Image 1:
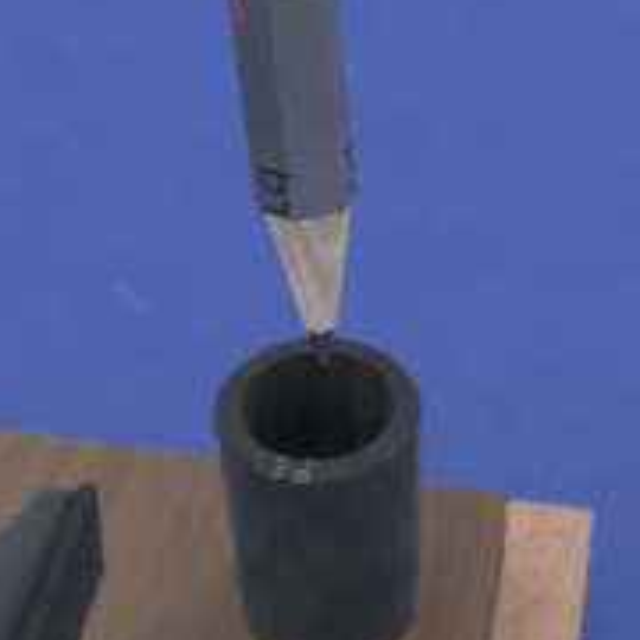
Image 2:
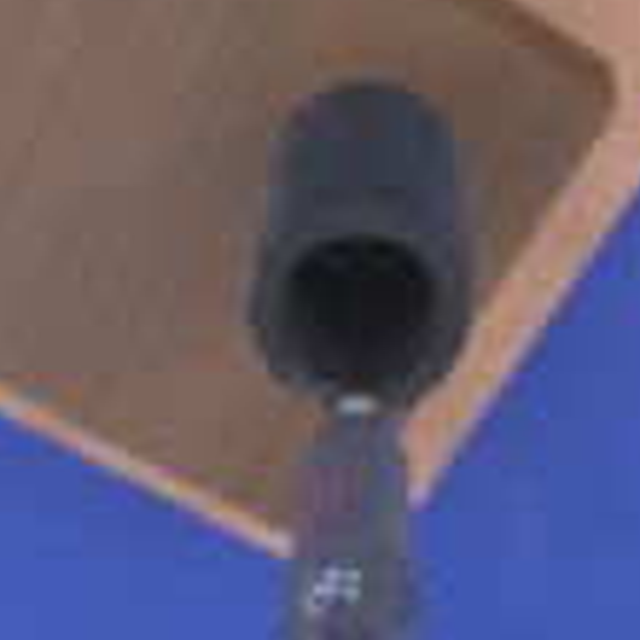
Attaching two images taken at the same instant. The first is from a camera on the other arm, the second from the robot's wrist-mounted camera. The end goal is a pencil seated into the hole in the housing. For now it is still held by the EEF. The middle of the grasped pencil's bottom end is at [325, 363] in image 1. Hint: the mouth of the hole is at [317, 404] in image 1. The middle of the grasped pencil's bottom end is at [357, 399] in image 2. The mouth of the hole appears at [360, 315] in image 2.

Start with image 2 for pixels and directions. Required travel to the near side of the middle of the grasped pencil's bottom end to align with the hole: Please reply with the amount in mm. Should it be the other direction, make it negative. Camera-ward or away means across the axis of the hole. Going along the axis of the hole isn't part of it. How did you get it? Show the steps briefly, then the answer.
Image 2: leading end at [357, 399], hole at [360, 315]
Image 1: leading end at [325, 363], hole at [317, 404]
Let g be the gap along the axis, d the offset away from image 2's camera, and s the offset to the right in image 2
s ≈ 0.2 mm
In image 2 it looks 8.2 mm out along the axis: 0.43 g + 0.9 d = 8.2
In image 1 it looks 4.2 mm out along the axis: 0.71 g - 0.69 d + 0.15 s = 4.2
Solving: g = 10.1 mm, d = 4.3 mm
Answer: +4.3
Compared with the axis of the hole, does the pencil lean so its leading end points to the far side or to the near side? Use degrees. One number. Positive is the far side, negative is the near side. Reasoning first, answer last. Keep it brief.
If it were straight, the pencil would be seen about 28° from end-on
It's seen about 16° from end-on
Its rear end leans 28 - 16 = 12° to the near side, so its leading end points to the far side
Answer: +12
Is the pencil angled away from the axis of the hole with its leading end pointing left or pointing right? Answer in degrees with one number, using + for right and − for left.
0
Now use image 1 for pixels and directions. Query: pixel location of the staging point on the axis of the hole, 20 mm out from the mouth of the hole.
[307, 266]
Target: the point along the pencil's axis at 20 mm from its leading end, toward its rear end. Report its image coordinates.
[305, 191]
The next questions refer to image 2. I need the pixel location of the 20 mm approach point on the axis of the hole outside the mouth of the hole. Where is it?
[354, 407]
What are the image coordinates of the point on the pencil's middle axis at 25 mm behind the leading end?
[354, 476]
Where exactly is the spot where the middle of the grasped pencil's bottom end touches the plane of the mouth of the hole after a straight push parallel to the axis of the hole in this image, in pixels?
[360, 353]
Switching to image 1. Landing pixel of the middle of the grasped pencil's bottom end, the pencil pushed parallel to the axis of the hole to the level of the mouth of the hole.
[329, 429]
